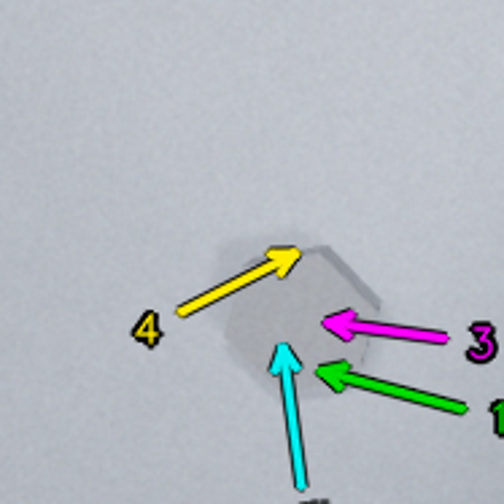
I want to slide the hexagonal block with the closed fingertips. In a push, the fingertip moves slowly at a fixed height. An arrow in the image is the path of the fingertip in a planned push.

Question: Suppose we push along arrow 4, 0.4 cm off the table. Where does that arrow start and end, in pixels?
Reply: From [181, 312] to [294, 253]

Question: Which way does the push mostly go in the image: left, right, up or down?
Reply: right

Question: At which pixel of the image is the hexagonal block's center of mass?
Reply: [304, 319]

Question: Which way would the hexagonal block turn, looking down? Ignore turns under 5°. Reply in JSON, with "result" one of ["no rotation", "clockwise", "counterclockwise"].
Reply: {"result": "clockwise"}
